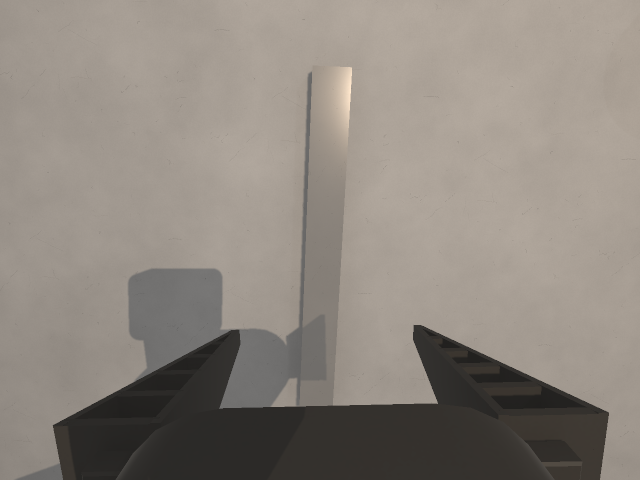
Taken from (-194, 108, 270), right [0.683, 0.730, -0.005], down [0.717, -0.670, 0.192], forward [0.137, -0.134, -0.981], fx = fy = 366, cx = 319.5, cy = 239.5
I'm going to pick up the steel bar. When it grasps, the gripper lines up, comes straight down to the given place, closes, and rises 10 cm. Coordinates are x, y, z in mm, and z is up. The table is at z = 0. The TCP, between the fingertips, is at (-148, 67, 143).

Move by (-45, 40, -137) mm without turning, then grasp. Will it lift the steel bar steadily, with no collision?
No

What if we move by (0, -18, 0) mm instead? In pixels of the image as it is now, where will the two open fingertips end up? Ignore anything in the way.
(207, 367) and (377, 363)

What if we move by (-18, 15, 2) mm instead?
(232, 278) and (414, 273)
